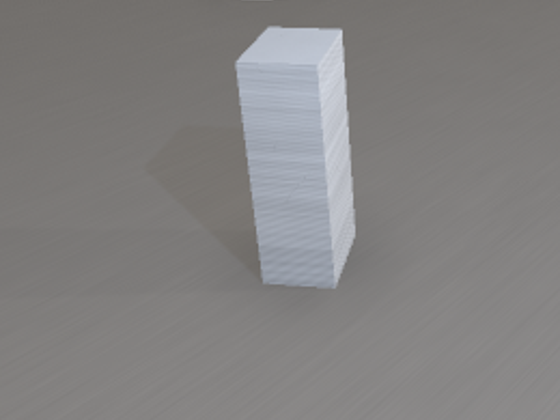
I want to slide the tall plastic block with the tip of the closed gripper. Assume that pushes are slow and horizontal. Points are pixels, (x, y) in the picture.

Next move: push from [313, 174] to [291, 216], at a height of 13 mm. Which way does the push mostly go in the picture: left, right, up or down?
down

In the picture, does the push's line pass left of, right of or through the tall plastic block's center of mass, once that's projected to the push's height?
Left of it

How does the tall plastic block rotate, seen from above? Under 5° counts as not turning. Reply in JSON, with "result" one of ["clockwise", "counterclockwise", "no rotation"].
{"result": "counterclockwise"}
